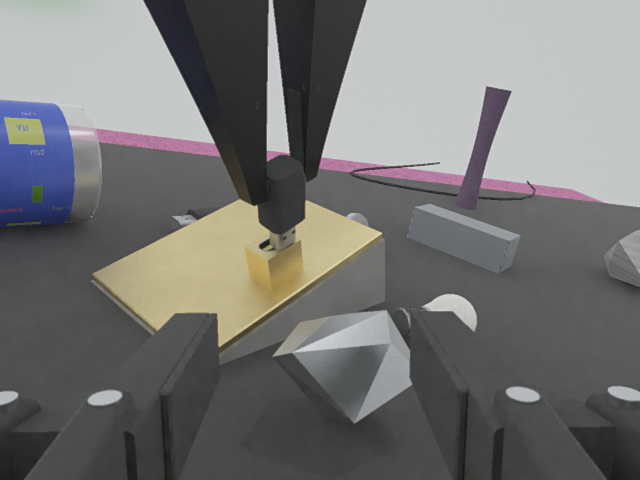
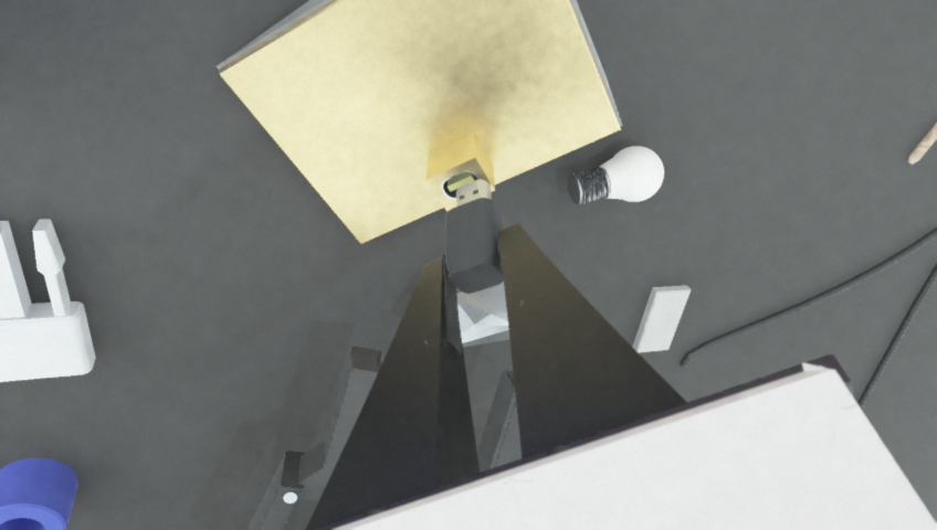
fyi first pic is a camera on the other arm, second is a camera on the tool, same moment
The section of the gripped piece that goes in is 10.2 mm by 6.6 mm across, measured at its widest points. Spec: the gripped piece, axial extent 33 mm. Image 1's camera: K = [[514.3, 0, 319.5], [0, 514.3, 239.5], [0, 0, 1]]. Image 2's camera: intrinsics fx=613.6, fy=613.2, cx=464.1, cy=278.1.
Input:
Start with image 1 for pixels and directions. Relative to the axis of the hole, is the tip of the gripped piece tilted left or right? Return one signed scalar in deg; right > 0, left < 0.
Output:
-3

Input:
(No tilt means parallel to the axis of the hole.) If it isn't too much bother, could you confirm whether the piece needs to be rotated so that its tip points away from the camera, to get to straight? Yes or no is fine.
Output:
No

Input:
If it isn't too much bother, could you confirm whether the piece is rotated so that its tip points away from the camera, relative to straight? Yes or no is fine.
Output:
Yes
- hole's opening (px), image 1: (272, 243)
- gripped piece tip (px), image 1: (283, 240)
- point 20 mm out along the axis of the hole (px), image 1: (266, 196)
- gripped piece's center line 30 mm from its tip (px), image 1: (280, 175)
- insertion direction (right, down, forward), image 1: [0.06, 0.83, 0.56]
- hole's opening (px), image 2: (460, 185)
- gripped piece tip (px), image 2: (473, 189)
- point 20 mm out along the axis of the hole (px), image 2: (460, 226)
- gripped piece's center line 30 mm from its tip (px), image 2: (476, 269)
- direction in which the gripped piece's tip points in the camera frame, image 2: [-0.02, -0.80, 0.60]
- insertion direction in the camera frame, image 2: [0.00, -0.68, 0.74]
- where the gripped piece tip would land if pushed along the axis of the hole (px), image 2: (473, 188)
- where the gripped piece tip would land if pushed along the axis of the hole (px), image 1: (283, 242)

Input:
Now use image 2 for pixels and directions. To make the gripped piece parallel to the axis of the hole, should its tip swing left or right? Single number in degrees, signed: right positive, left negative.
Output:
1
